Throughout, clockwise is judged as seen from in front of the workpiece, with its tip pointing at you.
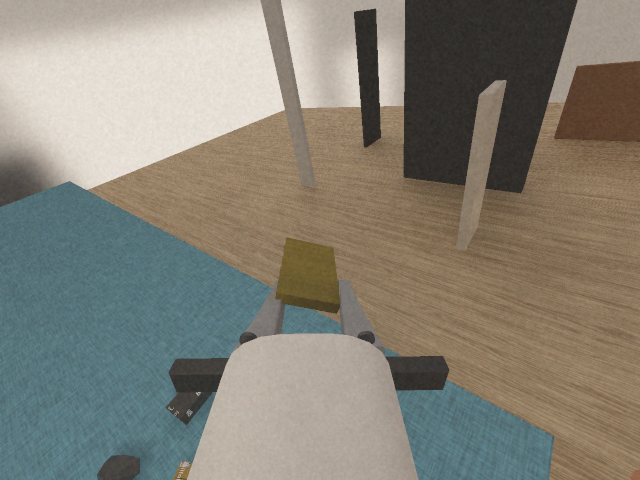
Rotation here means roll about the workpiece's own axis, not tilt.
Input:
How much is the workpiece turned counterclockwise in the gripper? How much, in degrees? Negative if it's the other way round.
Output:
15
